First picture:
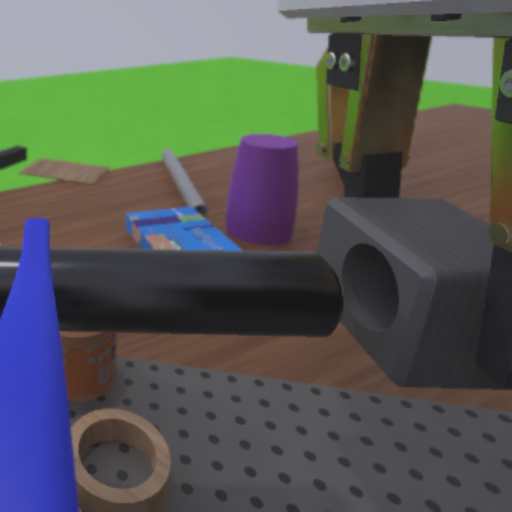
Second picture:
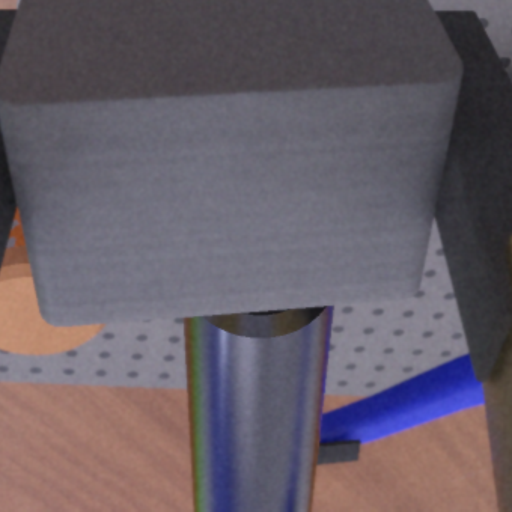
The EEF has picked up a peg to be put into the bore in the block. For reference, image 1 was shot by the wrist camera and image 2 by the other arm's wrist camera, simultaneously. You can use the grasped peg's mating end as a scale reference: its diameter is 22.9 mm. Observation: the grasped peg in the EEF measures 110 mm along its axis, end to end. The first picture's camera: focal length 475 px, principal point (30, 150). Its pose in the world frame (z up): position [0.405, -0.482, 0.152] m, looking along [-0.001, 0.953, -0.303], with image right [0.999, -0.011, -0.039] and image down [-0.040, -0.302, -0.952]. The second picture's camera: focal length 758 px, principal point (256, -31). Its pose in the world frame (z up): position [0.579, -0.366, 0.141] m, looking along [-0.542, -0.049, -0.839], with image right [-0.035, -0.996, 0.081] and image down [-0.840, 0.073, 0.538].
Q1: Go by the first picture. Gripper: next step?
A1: Shift the peg 2 mm toward the top of the picture and 2 mm nearer to the camera. Then guide it straight in.
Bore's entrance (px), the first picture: (367, 286)
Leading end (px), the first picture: (322, 293)
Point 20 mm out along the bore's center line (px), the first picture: (293, 284)
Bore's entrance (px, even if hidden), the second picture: (264, 216)
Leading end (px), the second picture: (259, 256)
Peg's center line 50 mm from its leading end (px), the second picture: (254, 442)
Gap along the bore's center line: 12 mm
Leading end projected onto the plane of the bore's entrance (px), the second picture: (261, 200)
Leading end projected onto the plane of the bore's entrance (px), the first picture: (365, 294)
